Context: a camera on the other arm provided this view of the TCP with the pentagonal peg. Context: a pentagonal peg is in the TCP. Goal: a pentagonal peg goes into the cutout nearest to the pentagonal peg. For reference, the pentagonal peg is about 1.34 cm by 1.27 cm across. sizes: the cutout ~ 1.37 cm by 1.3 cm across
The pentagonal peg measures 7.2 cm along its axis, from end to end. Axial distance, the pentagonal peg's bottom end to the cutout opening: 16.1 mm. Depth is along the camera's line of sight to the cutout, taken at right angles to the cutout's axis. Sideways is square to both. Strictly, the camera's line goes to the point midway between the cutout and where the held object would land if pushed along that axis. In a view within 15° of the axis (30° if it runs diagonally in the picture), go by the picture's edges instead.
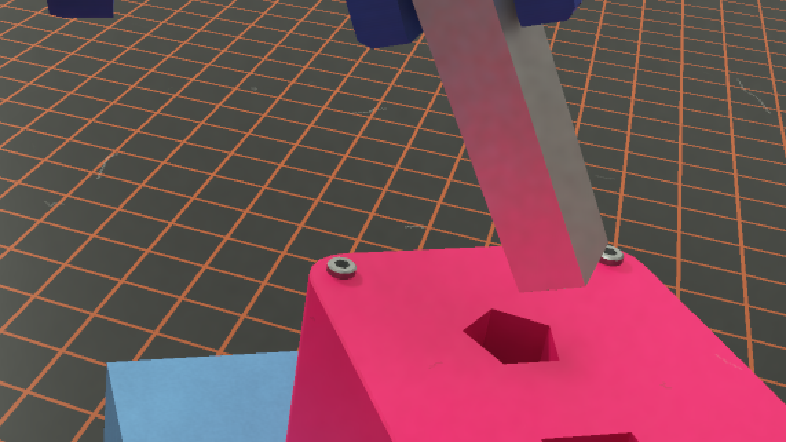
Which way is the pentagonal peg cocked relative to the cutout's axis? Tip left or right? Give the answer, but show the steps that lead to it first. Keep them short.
Tip at [556, 263]
30 mm back along its center line: [494, 82]
If it were straight, that would be at [611, 53]
The difference has a component of 104.6 px left
At about 8.82 px/mm, that's 104.6 / 8.82 = 11.9 mm
Its top leans asin(11.9 / 30) = 23° that way, so its tip points right
Answer: Right
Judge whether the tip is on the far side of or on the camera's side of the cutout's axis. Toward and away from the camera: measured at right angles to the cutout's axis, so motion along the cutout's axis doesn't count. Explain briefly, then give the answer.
Tip at [556, 263], cutout at [513, 337]
Gap along the axis ≈ 16.1 mm
Pushed straight in, it lands at [530, 360]
Its miss has a component of 18.0 px towards the camera
Scale that way ≈ 3.92 px/mm
Offset = 18.0 / 3.92 = 4.6 mm
Answer: Camera's side
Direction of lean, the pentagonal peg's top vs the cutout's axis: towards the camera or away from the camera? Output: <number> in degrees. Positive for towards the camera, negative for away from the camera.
17
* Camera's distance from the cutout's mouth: 16.8 cm
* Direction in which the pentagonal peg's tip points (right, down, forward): [0.43, 0.76, 0.49]
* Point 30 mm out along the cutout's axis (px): [560, 151]
